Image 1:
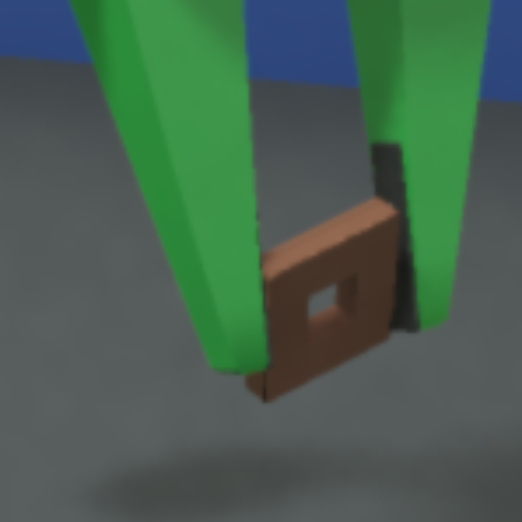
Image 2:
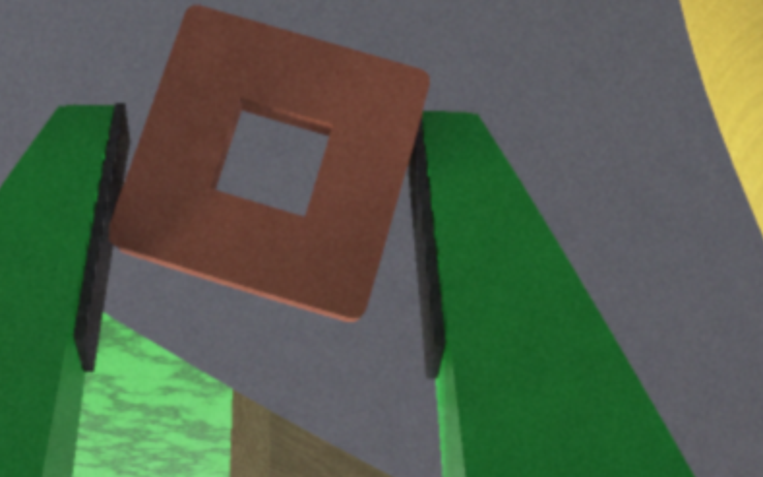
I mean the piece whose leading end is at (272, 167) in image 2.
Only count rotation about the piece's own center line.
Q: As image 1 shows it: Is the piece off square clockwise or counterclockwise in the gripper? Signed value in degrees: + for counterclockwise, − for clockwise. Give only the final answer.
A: 16
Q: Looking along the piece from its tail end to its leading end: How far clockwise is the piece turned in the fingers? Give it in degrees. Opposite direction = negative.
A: 16
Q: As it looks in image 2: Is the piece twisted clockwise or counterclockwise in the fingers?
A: Clockwise
